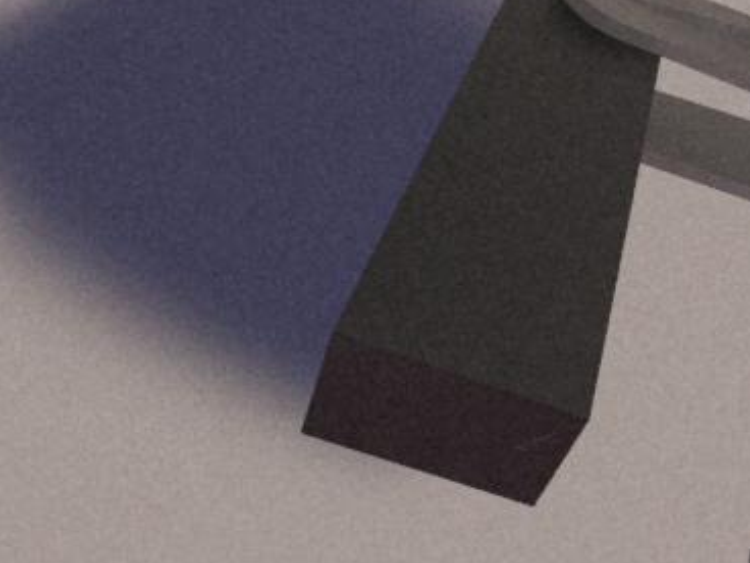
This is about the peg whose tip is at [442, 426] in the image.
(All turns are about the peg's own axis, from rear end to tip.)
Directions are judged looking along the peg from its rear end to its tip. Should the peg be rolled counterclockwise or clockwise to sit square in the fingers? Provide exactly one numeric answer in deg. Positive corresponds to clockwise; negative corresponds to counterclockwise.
-5
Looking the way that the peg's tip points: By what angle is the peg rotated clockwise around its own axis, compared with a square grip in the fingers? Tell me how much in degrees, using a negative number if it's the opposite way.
5
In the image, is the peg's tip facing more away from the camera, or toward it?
toward
